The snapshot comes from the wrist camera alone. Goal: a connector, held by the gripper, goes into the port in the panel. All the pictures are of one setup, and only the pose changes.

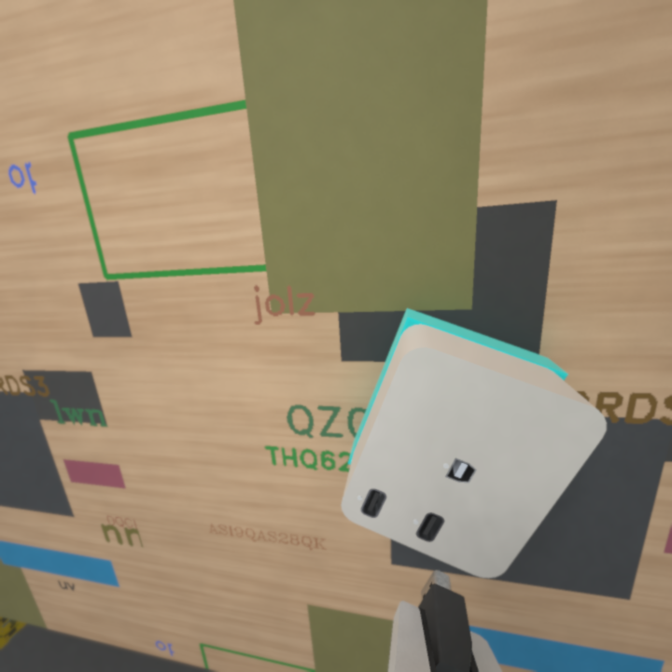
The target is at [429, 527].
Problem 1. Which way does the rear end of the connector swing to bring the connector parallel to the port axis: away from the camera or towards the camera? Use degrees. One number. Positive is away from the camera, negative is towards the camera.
0
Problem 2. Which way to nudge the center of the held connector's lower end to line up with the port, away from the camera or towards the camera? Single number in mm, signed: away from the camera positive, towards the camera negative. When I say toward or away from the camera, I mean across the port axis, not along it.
0.0
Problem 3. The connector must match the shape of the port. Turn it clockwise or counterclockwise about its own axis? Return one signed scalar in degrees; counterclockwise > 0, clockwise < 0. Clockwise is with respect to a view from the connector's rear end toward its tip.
0
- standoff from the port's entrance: 22.2 mm

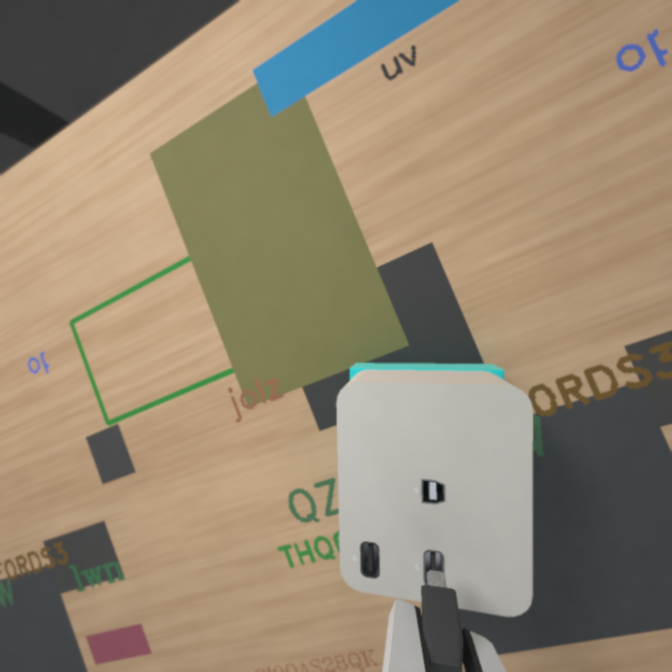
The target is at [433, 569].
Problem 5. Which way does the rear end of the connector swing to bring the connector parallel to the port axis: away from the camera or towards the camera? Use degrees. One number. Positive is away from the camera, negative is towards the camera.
-14
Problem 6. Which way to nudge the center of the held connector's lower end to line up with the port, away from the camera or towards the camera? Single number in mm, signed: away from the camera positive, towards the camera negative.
4.9
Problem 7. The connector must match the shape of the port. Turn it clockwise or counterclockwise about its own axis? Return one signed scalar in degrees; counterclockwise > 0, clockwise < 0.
-2
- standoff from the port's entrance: 13.0 mm

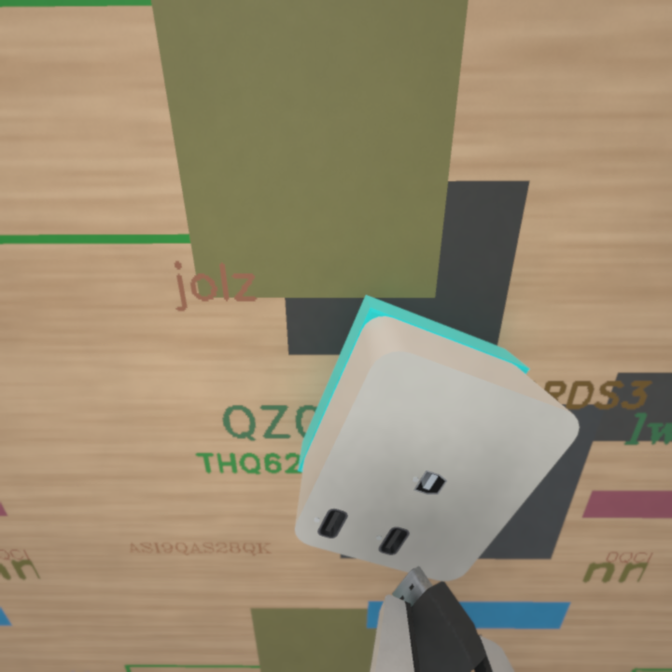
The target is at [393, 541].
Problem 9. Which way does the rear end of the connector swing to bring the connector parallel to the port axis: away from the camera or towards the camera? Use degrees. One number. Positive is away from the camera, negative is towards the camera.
-19
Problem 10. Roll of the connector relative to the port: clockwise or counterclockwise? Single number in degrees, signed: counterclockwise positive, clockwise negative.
-9
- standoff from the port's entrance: 13.0 mm

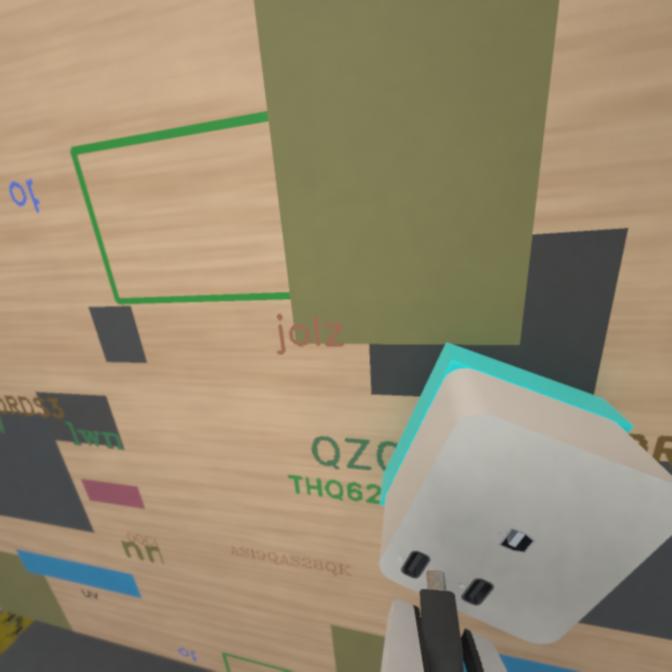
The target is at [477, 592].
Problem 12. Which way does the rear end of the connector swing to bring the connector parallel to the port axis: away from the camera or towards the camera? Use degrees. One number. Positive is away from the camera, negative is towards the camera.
-7
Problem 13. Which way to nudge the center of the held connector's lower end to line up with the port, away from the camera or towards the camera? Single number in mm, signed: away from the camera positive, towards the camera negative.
20.0
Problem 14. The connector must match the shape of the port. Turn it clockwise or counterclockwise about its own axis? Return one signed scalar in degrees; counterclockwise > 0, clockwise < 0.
-27
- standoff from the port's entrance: 11.1 mm

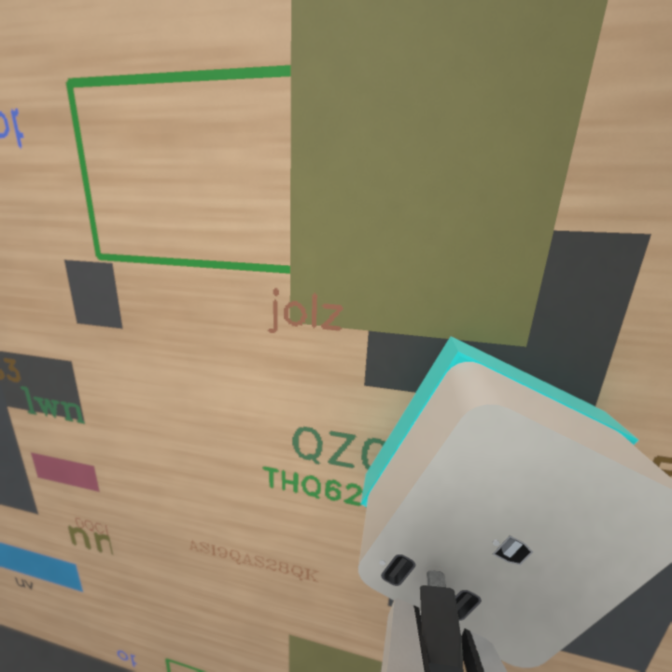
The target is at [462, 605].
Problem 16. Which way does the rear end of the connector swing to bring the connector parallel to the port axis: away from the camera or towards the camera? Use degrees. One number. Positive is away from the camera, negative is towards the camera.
0
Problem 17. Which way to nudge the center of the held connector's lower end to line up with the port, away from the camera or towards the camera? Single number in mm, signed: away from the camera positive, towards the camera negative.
9.9
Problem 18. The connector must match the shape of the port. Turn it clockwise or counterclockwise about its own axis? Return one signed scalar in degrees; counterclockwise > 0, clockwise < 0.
-33
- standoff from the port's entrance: 1.2 mm
